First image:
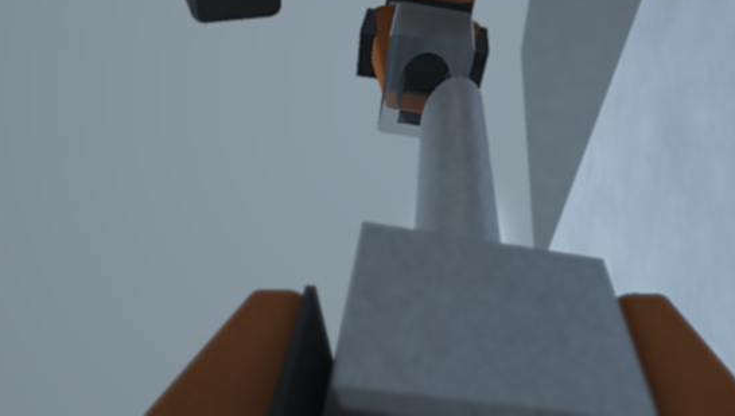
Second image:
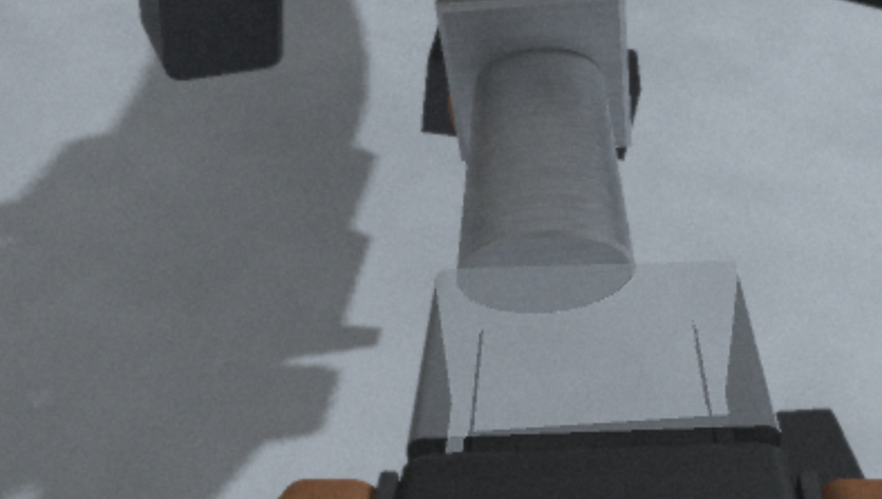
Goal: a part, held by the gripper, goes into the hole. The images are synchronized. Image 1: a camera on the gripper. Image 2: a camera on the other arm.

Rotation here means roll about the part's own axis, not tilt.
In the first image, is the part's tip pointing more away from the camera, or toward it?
away
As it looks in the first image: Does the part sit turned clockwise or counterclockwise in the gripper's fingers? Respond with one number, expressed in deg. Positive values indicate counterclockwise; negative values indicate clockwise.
-14
